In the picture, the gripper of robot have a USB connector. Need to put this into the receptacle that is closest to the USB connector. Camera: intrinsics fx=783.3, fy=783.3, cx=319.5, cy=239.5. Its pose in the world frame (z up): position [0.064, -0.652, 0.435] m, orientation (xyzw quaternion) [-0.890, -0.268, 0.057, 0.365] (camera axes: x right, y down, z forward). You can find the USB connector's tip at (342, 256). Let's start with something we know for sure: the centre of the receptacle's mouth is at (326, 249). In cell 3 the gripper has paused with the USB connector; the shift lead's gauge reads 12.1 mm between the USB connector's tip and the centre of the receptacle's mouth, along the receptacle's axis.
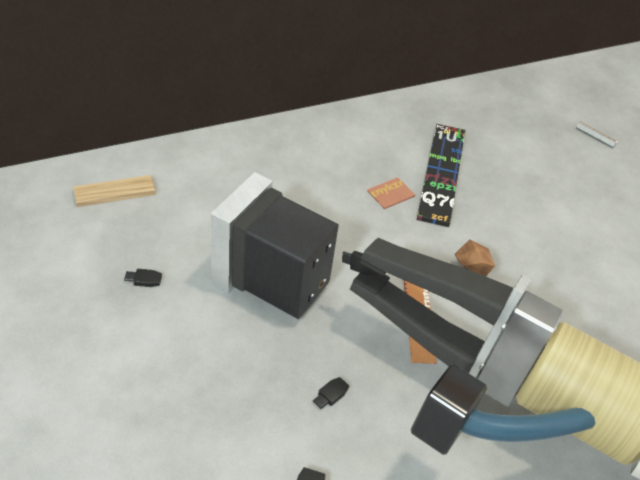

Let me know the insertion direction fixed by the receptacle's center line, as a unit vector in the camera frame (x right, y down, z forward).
[-0.85, -0.43, 0.30]

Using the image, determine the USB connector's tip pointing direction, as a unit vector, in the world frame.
[-0.98, -0.01, -0.19]

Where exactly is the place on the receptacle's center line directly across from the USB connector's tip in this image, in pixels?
(342, 257)

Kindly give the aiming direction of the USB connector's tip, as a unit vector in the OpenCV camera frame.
[-0.86, -0.29, 0.43]

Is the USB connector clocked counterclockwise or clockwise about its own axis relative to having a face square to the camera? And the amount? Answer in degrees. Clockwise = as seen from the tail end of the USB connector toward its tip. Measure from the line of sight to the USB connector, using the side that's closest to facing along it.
Unclear from this view: somewhere between 6 deg counterclockwise and 43 deg counterclockwise. I'd look again from closer, or from another side.

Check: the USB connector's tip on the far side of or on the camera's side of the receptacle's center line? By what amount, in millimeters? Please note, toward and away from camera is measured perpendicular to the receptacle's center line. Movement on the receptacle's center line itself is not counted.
Unclear from this view: probably between 7.0 mm to the camera's side and 4.0 mm to the far side. A closer look or another angle would help.

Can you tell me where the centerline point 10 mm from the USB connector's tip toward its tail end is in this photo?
(356, 261)

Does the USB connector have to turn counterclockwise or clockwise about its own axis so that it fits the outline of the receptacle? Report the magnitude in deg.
Unclear from this view: somewhere between 17 deg clockwise and 20 deg counterclockwise. I'd look again from closer, or from another side.

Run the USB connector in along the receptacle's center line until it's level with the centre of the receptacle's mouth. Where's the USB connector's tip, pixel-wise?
(327, 248)

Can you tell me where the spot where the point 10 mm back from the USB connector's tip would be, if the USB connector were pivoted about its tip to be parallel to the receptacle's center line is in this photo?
(355, 263)

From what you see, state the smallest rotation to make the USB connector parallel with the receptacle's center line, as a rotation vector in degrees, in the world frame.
[0, 11, -1]
